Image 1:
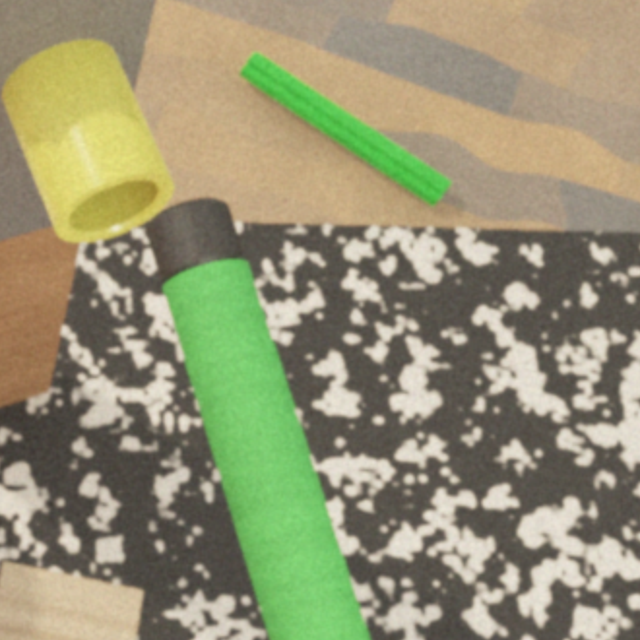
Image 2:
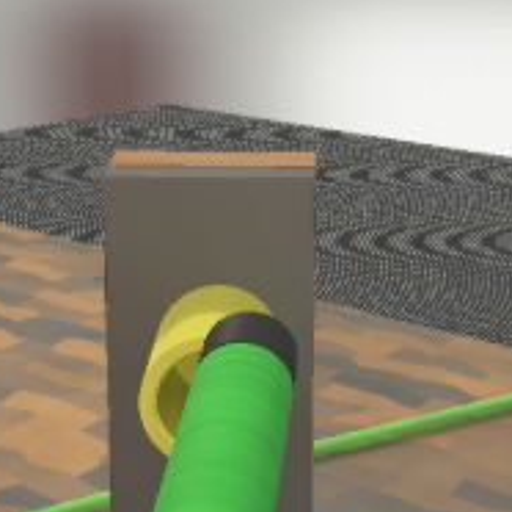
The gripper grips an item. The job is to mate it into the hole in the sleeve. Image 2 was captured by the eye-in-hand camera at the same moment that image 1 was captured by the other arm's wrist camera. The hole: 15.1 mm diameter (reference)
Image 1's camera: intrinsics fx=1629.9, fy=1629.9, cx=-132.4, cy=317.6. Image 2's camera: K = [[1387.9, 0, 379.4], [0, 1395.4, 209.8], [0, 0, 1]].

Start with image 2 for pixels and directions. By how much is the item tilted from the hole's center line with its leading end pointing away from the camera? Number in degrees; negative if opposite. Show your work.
Leading end at [251, 351]
30 mm back along its center line: [224, 469]
If it were straight, that would be at [242, 438]
The difference has a component of 33.5 px away from the camera
At about 8.14 px/mm, that's 33.5 / 8.14 = 4.1 mm
Its back end leans asin(4.1 / 30) = 8° that way, so its leading end points toward the camera
So: -8
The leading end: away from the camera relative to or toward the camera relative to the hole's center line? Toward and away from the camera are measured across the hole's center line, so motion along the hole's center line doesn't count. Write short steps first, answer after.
Image 2: leading end at [251, 351], hole at [209, 403]
Image 1: leading end at [185, 213], hole at [114, 208]
Let g be the gap along the axis, d the offset away from image 2's camera, and s the offset to the right in image 2
s ≈ 4.8 mm
In image 2 it looks -7.8 mm out along the axis: 0.37 g + 0.93 d - 0.03 s = -7.8
In image 1 it looks 4.8 mm out along the axis: 0.91 g + 0.38 d + 0.18 s = 4.8
Solving: g = 9.3 mm, d = -11.9 mm
So: toward
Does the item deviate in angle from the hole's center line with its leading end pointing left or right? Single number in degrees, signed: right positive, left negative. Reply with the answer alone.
3
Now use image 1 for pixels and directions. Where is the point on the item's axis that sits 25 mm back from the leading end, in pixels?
[233, 367]
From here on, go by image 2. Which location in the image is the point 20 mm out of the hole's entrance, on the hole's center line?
[199, 460]
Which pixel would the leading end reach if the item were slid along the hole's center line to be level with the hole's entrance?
[253, 330]
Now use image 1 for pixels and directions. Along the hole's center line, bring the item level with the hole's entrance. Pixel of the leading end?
[162, 162]
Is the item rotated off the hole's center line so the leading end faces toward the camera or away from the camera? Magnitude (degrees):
6 degrees toward
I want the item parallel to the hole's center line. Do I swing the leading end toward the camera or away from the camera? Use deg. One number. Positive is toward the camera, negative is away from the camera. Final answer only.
-6
